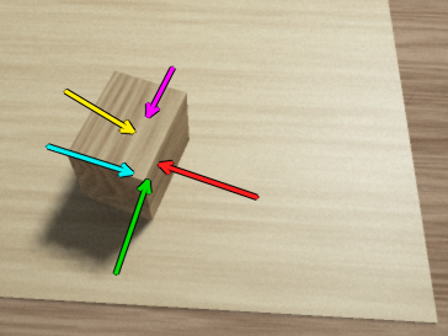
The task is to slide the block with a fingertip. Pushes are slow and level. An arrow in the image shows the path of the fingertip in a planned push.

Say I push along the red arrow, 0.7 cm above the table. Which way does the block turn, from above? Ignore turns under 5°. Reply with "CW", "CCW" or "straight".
straight
